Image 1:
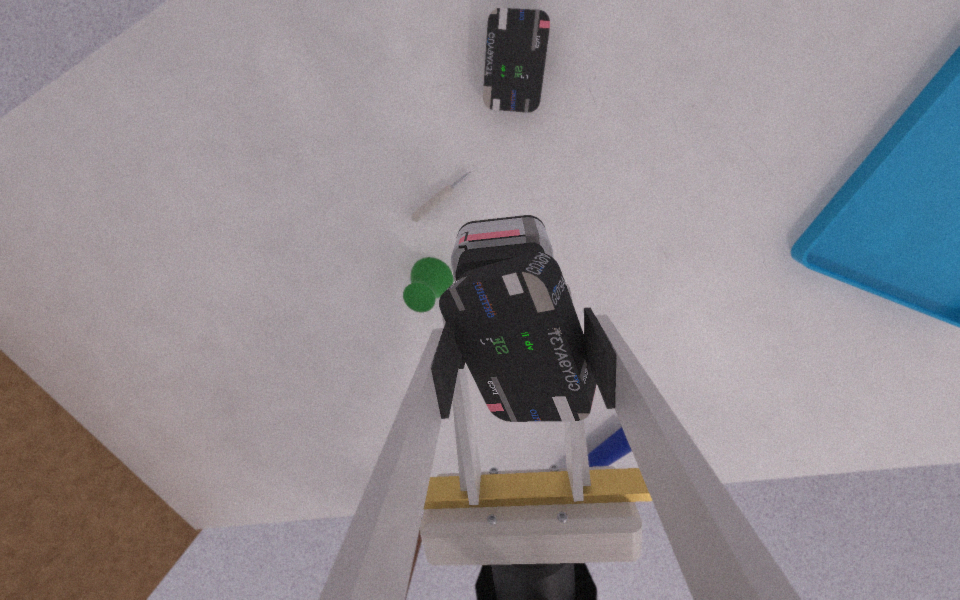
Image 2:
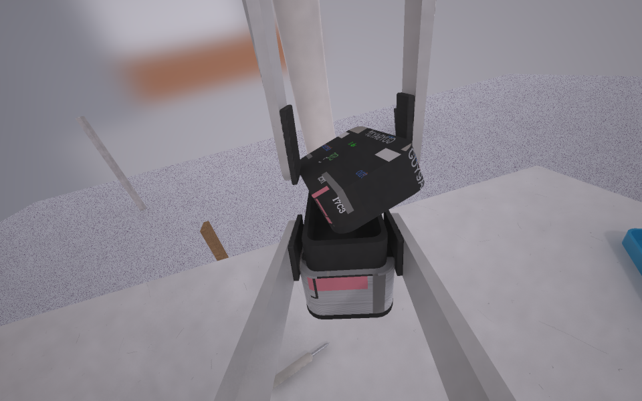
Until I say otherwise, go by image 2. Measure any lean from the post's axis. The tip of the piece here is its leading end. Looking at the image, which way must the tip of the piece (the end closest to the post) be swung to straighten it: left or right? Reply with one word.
left
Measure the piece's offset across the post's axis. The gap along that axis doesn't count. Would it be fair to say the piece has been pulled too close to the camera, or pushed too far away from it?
pushed
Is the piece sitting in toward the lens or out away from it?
out
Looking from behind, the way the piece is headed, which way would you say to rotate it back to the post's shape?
Clockwise.
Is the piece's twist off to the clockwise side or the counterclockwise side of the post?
counterclockwise
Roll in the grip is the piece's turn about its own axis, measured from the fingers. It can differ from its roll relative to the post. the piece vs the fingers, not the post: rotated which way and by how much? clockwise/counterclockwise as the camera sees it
counterclockwise, 17°
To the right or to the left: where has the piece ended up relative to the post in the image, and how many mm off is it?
To the right, 7.7 mm
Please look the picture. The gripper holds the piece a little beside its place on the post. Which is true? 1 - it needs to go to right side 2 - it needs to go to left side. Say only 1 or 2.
2
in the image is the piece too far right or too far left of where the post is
too far right
